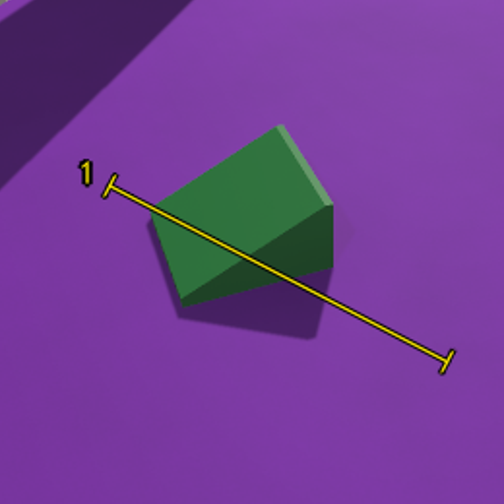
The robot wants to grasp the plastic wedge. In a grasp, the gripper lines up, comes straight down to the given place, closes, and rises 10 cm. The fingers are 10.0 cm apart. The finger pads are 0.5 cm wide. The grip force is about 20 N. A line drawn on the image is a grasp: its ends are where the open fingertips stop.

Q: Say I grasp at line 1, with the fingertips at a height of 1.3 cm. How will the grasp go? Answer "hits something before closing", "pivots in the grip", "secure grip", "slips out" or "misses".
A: misses
